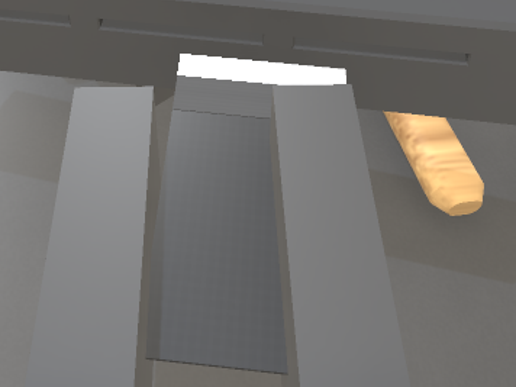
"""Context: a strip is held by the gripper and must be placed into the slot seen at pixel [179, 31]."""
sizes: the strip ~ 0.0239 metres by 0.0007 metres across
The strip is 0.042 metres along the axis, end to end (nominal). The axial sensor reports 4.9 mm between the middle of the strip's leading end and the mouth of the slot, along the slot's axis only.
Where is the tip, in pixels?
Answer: (262, 63)
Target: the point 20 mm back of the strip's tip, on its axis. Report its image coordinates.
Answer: (257, 184)
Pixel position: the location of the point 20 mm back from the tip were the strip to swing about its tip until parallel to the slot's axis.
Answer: (248, 182)
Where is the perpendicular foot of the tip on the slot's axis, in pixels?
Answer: (173, 55)
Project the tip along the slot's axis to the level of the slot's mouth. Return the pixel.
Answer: (265, 38)
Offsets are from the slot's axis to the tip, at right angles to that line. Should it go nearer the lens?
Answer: No
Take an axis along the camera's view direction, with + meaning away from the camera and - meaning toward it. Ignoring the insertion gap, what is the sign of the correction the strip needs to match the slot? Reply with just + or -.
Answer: +
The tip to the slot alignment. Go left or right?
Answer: Left
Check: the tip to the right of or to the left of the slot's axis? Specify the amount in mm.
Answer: 13 mm right
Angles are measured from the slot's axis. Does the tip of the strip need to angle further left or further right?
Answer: Further right
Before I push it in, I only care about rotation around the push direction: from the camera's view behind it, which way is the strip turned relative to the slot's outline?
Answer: Clockwise
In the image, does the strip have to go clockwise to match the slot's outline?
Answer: No.
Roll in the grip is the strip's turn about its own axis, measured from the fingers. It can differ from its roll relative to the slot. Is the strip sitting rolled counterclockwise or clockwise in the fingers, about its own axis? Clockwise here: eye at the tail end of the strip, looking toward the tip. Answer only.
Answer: Clockwise
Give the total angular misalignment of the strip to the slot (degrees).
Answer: 3.4
